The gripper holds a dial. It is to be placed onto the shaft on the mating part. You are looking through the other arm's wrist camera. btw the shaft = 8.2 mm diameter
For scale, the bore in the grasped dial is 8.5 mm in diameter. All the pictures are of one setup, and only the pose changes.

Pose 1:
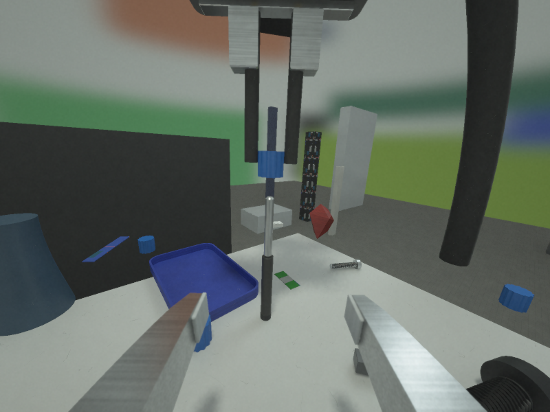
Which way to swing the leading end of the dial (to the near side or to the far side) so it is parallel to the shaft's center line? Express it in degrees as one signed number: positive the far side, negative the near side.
0
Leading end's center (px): (270, 176)

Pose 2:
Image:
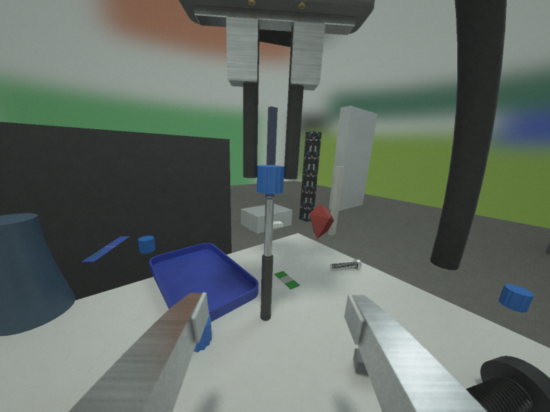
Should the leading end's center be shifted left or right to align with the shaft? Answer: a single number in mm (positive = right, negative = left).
0.0
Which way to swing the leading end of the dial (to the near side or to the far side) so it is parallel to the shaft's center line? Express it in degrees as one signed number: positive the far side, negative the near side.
0
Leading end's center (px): (270, 191)

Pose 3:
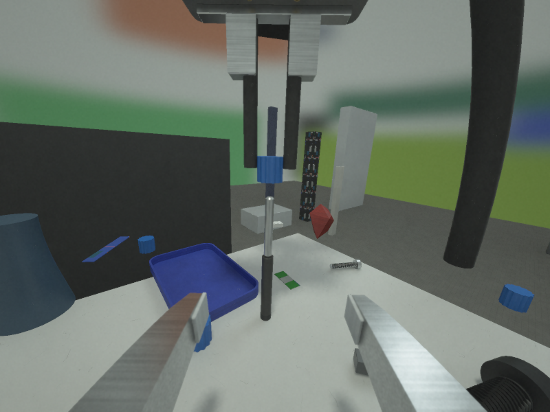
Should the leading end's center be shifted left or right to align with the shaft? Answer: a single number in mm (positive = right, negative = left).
0.5
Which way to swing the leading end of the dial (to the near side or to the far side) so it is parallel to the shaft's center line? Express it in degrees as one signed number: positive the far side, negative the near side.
0
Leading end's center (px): (269, 181)

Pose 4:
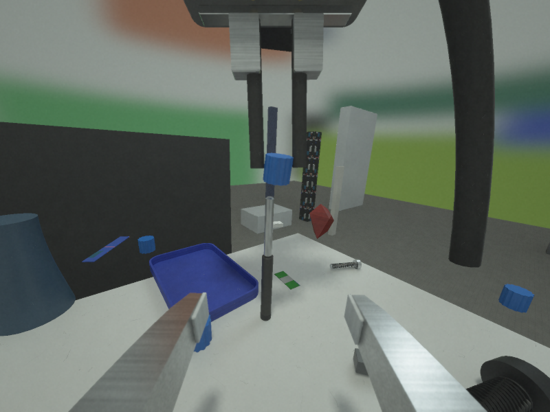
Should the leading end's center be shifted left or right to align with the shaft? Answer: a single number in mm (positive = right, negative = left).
-5.3
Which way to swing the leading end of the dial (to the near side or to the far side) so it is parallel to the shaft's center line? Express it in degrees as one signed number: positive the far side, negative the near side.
-8
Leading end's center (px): (276, 181)

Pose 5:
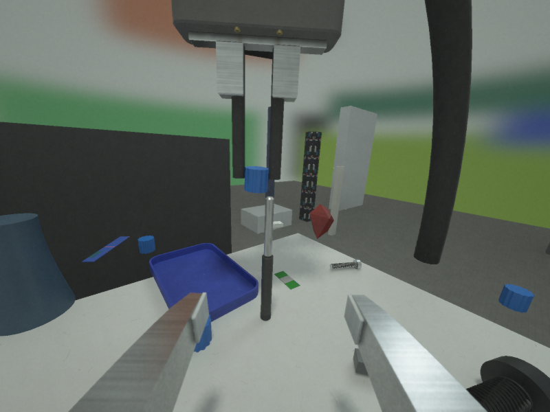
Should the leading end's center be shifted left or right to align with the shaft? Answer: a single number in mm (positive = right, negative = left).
13.8
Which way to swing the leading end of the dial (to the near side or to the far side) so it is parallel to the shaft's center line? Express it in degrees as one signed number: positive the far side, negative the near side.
-4
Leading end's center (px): (256, 190)
